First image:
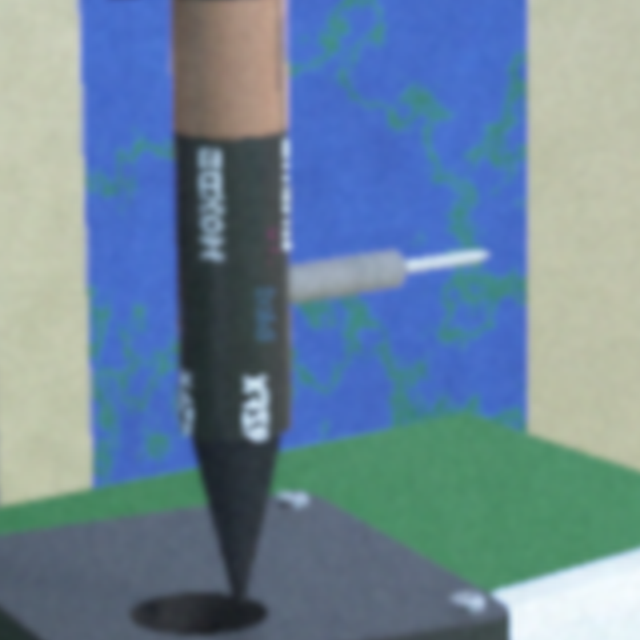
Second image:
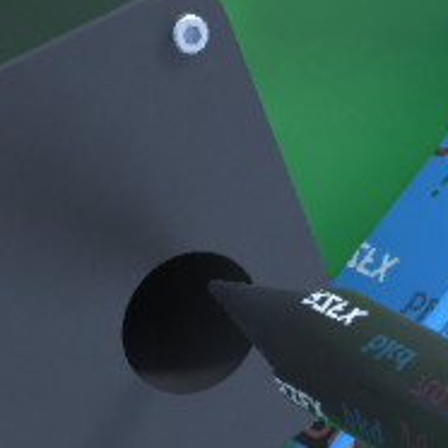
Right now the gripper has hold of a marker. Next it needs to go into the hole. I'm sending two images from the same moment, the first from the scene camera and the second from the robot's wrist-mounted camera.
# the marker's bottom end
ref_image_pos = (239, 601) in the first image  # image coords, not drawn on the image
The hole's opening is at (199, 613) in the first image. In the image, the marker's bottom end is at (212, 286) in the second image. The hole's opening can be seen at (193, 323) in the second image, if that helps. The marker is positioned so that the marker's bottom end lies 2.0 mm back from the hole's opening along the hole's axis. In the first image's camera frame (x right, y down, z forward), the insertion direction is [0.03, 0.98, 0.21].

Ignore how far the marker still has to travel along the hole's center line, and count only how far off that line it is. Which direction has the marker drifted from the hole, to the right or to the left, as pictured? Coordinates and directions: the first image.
It has drifted to the right.
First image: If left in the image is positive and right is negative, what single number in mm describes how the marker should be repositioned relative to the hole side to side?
+5.1 mm
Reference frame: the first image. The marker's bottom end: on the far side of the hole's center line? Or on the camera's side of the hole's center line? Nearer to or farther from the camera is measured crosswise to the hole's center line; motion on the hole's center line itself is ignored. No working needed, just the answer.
Camera's side
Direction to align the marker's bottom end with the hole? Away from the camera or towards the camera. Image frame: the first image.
Away
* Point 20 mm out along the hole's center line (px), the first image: (195, 461)
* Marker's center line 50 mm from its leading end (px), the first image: (231, 214)
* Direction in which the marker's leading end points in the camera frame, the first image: [0.03, 0.98, 0.21]
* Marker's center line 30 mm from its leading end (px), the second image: (368, 370)
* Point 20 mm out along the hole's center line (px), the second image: (292, 380)
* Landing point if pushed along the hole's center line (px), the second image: (203, 281)
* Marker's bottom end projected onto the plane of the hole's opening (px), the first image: (239, 616)
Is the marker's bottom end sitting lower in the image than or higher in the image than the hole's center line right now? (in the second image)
Higher
